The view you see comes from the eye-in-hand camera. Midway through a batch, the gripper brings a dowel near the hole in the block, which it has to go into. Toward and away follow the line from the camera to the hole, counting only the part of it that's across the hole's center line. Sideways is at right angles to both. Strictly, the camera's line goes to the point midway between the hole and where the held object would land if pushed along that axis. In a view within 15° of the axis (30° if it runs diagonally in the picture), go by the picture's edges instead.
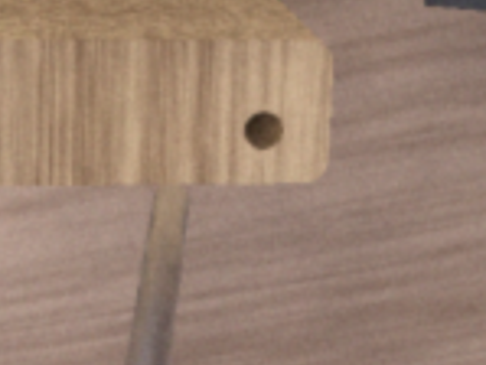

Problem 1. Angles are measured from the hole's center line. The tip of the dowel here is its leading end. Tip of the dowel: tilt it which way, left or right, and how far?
16° to the left
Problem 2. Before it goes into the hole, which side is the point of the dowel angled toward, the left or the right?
It's angled toward the right.
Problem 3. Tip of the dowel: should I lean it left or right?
Left.
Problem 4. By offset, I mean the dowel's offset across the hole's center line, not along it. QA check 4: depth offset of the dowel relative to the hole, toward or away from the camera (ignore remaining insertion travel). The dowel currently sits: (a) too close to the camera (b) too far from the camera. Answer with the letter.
b
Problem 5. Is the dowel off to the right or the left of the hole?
It's off to the left.
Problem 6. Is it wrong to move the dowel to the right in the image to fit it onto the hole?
No
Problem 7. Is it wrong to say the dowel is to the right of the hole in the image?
Yes
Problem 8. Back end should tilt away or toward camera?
toward
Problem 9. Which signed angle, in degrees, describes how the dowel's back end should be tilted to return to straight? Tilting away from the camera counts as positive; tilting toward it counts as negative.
-8°
